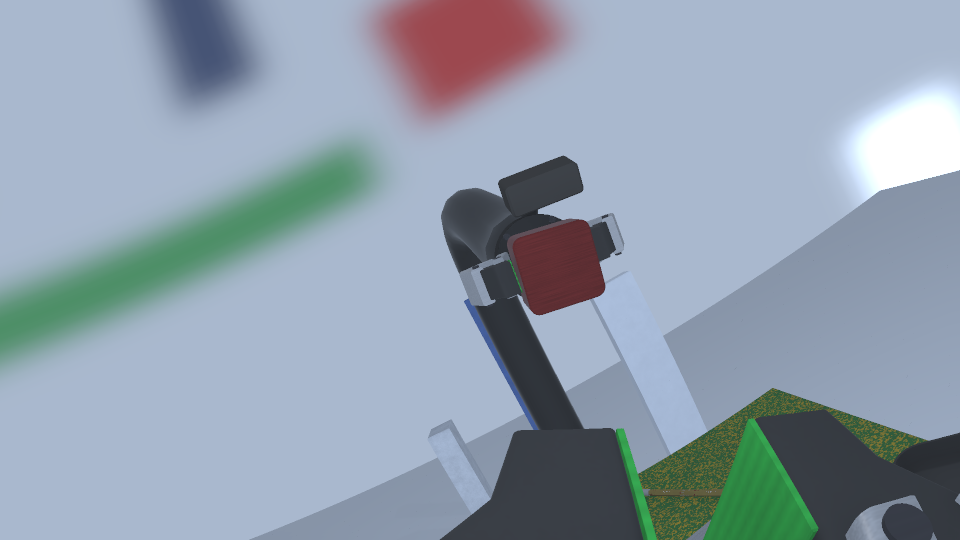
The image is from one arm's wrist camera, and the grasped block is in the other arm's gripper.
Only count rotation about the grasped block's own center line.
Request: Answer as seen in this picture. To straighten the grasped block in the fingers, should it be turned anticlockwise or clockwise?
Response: anticlockwise
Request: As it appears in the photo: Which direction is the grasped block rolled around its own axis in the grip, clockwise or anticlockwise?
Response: clockwise
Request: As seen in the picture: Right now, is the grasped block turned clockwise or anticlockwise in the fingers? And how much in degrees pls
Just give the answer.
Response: clockwise, 4°
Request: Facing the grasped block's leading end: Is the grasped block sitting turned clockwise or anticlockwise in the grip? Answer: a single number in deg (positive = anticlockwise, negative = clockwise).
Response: -4
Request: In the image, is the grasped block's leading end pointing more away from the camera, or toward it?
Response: toward
